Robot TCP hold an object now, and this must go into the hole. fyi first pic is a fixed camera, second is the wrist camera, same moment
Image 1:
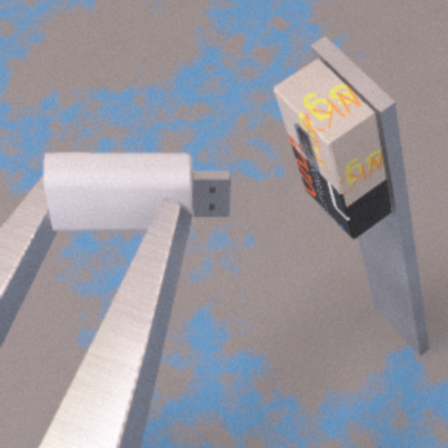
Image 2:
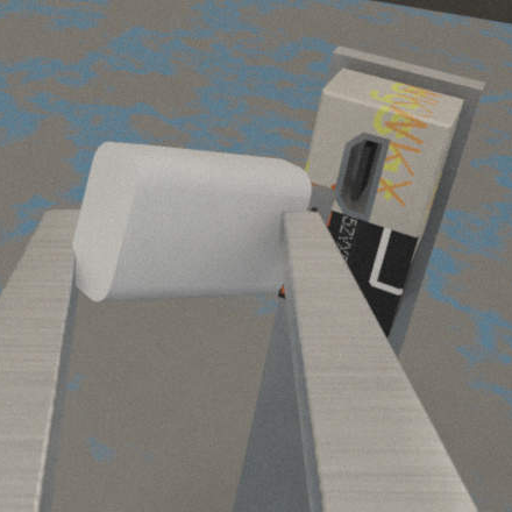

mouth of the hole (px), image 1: [306, 146]
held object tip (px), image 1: [229, 191]
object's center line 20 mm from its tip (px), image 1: [144, 192]
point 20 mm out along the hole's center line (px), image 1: [242, 189]
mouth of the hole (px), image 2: [359, 175]
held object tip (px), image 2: [315, 227]
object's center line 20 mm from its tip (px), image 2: [222, 225]
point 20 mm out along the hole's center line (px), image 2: [328, 223]
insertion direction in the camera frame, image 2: [0.44, -0.37, 0.82]
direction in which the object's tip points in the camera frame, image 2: [0.78, 0.07, 0.62]
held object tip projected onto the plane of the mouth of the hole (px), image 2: [351, 173]
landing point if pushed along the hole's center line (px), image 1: [302, 142]

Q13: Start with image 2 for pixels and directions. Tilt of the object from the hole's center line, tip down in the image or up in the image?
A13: down

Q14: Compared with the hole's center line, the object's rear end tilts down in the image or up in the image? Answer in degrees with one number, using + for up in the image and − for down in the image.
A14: 19

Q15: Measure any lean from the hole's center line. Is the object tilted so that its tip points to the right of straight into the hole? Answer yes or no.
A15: yes

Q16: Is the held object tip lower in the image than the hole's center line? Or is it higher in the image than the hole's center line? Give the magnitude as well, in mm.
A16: 0.2 mm higher

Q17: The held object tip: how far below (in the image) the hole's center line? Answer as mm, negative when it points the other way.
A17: -0.2

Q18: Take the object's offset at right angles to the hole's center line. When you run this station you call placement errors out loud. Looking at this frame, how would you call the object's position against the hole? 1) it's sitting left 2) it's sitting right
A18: 1

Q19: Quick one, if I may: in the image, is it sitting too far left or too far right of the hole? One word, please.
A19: left

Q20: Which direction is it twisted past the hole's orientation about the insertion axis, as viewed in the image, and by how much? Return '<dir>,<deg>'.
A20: counterclockwise,4

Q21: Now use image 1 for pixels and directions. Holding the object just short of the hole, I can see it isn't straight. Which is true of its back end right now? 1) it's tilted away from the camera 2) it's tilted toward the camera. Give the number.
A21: 1

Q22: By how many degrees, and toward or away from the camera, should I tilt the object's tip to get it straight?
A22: 5 degrees, away from the camera.

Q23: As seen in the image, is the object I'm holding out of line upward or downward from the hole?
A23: upward
